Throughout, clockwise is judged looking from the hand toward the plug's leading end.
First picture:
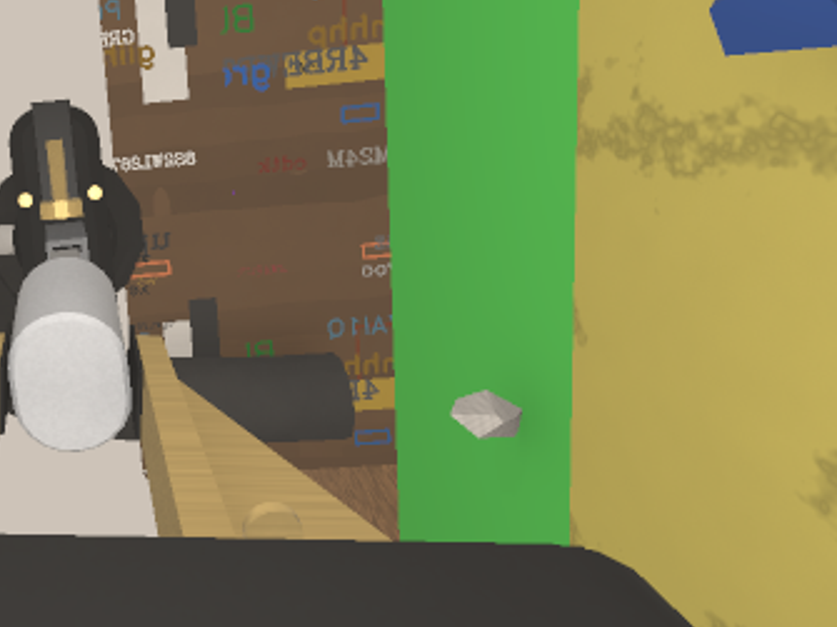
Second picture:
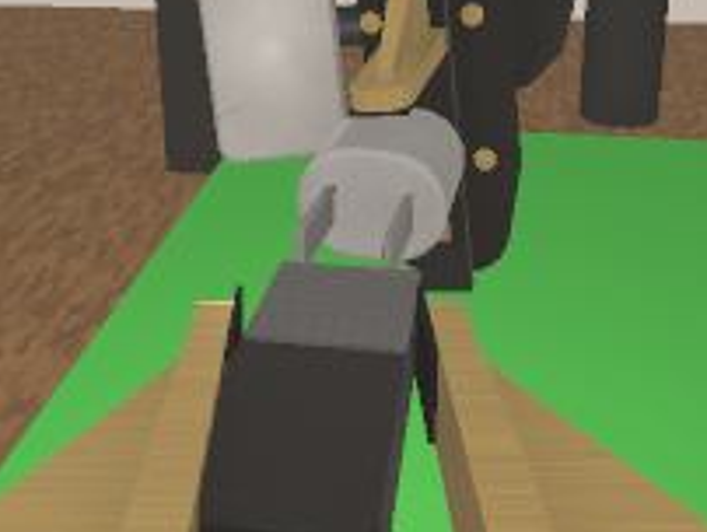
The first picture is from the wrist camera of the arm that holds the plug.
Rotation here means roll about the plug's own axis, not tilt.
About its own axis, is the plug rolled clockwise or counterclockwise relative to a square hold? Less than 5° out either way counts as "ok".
Counterclockwise
